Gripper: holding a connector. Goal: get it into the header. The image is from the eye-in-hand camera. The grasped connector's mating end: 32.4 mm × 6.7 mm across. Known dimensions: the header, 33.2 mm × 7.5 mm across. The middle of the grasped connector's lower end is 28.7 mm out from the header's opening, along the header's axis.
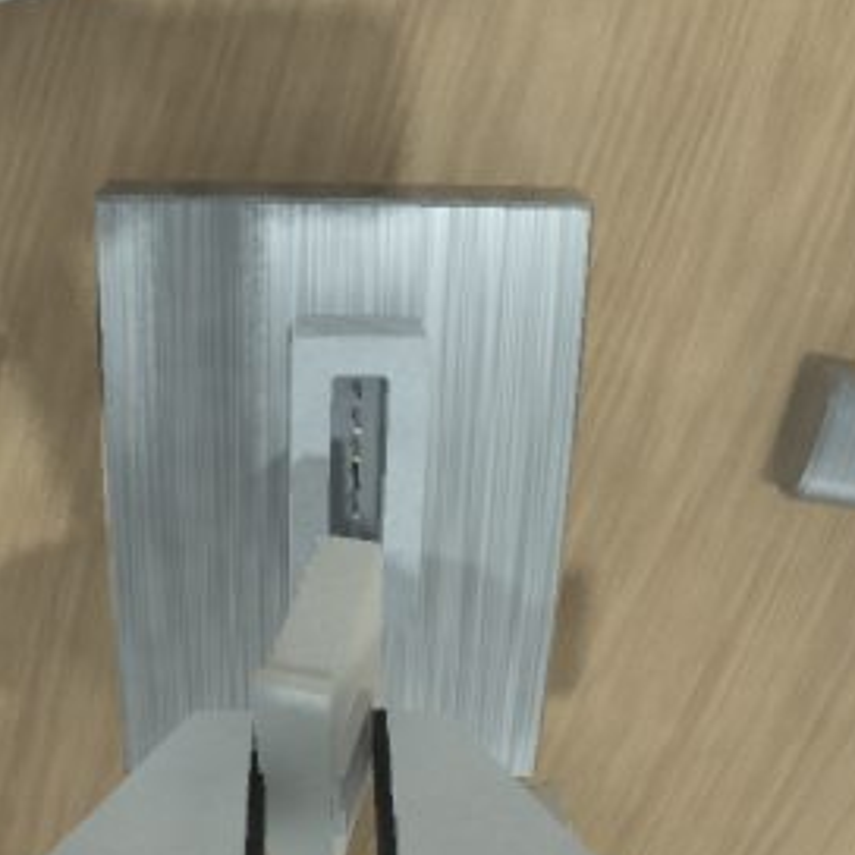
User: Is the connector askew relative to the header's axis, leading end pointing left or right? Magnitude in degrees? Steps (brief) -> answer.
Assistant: Leading end at [353, 645]
20 mm back along its center line: [305, 778]
If it were straight, that would be at [358, 752]
The difference has a component of 55.4 px left
At about 10.11 px/mm, that's 55.4 / 10.11 = 5.5 mm
Its rear end leans asin(5.5 / 20) = 16° that way, so its leading end points right
Answer: Right, 16°
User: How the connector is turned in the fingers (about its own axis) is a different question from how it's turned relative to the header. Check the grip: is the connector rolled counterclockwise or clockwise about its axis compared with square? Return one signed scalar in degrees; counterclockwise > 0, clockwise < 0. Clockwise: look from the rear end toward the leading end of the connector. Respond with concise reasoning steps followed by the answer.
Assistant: Across its leading end, its midline runs from [324, 640] to [382, 649]
Square in the fingers, that would run from [324, 640] to [382, 650]
So it's rolled about 2° counterclockwise
Answer: 2
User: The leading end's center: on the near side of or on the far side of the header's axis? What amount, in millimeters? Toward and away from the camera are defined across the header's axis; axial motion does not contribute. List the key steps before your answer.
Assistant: Leading end at [353, 645], header at [357, 492]
Gap along the axis ≈ 28.7 mm
Pushed straight in, it lands at [347, 531]
Its miss has a component of 38.1 px to the far side
Scale that way ≈ 6.63 px/mm
Offset = 38.1 / 6.63 = 5.7 mm
Answer: Far side, 5.7 mm
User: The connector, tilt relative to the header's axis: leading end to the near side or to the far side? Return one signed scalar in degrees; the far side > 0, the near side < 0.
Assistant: -12
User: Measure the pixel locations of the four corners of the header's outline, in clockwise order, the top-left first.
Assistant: [331, 375], [389, 376], [380, 599], [326, 599]
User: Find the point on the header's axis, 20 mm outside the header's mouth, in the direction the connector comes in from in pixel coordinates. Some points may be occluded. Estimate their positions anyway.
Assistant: [362, 564]
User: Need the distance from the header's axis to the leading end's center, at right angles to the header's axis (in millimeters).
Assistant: 6.0 mm
